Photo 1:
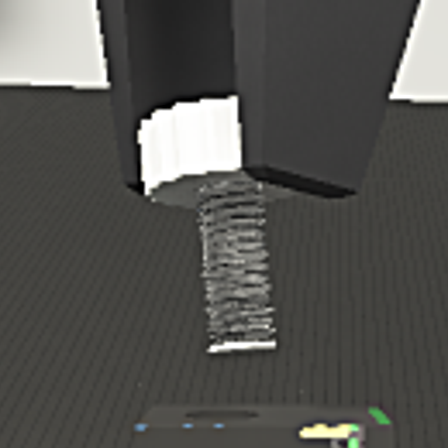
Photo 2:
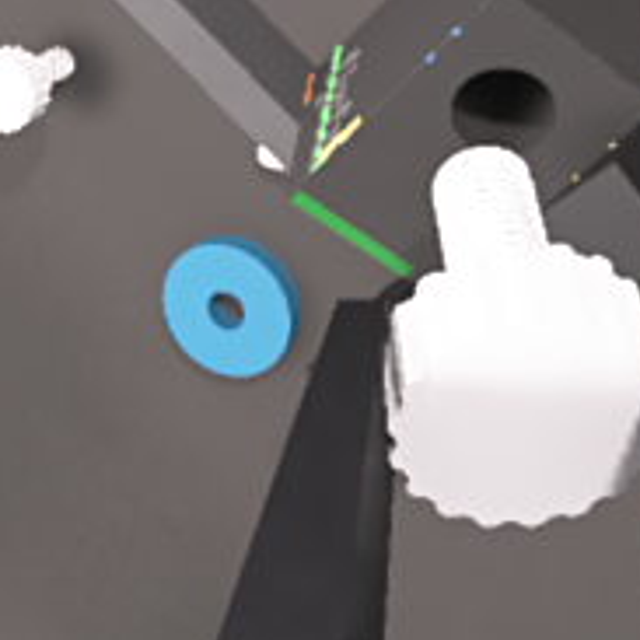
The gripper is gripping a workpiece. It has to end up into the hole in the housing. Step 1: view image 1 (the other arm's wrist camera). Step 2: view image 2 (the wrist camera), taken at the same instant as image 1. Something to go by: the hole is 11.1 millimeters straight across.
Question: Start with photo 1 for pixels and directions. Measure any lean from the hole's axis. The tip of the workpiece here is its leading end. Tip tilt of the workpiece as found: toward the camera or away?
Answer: As found, the tip is tilted 7° toward the camera.
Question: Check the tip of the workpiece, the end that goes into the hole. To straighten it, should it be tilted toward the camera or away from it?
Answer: Away from it
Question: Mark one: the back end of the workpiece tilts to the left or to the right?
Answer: left
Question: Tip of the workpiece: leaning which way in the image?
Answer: Right
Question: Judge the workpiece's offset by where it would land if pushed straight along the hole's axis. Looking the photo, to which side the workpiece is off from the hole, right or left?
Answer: Right
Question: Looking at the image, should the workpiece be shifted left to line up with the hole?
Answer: Yes
